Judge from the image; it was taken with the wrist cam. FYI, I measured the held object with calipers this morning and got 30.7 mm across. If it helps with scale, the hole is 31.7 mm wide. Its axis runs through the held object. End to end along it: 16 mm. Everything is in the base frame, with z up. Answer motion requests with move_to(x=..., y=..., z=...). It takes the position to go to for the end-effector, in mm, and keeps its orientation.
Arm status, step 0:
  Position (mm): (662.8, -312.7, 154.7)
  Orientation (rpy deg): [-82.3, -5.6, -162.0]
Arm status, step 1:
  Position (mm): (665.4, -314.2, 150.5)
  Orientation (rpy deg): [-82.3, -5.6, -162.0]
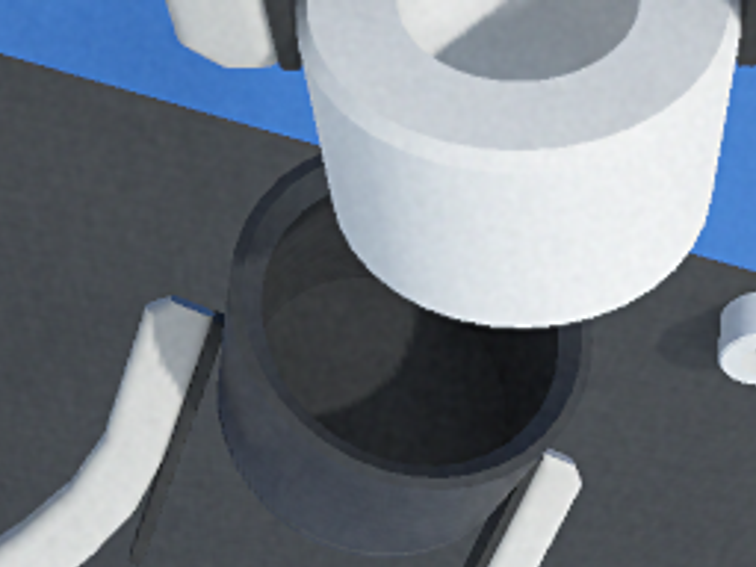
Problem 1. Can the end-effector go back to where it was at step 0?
move_to(x=662.8, y=-312.7, z=154.7)
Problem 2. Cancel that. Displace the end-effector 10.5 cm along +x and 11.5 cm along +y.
move_to(x=770.4, y=-199.2, z=150.5)
